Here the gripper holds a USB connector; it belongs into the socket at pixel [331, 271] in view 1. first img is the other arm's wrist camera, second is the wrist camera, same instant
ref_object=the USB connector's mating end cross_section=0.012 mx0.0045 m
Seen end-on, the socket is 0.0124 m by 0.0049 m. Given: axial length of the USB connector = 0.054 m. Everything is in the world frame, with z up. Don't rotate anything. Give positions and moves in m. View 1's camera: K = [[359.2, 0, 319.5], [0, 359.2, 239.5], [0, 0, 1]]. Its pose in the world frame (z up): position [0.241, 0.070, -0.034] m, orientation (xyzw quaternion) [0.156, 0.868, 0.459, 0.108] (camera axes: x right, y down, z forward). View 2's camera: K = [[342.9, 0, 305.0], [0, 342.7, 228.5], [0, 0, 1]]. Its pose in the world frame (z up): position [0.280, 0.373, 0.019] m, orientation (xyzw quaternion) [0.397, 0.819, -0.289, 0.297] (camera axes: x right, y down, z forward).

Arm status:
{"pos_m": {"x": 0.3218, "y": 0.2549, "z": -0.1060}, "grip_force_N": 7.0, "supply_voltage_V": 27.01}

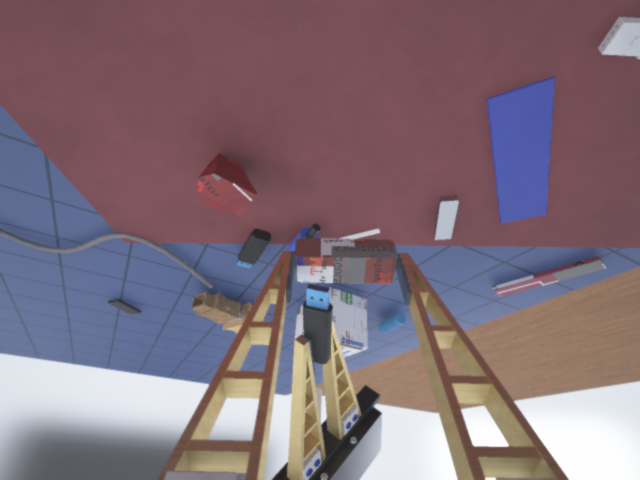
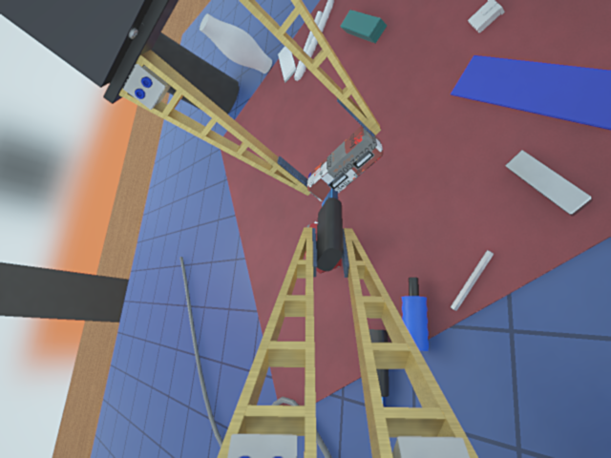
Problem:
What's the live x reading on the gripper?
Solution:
0.3218
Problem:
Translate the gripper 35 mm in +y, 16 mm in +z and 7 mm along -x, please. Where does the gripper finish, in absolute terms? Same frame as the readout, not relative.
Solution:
{"x": 0.3148, "y": 0.2899, "z": -0.0900}
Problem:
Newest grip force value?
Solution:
7.0 N
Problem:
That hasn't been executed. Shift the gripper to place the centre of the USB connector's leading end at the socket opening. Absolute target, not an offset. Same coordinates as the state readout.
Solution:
{"x": 0.3119, "y": 0.2485, "z": -0.1107}
